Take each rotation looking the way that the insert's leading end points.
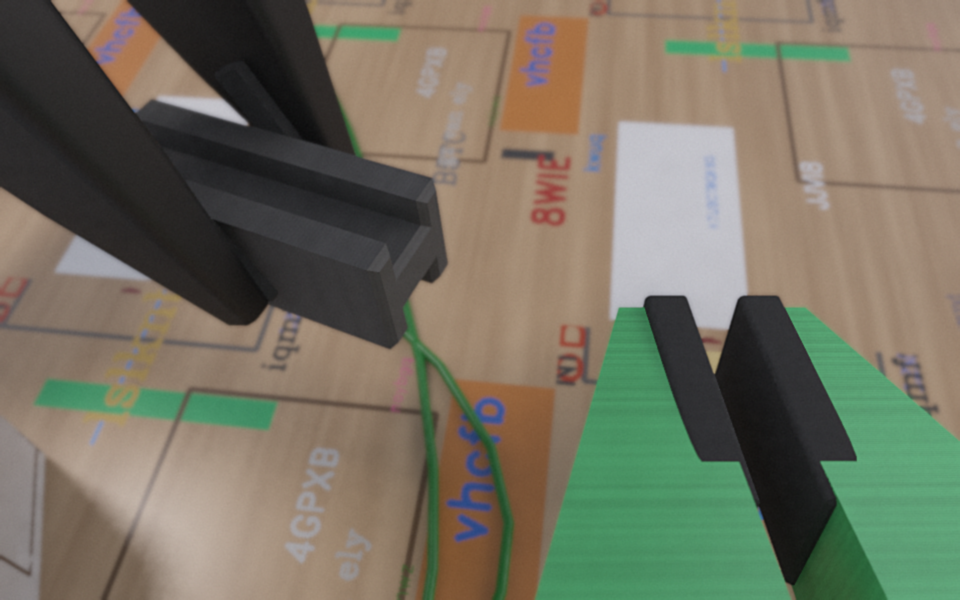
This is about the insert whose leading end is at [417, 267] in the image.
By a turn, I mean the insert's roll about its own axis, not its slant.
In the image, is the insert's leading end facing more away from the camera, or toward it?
Toward
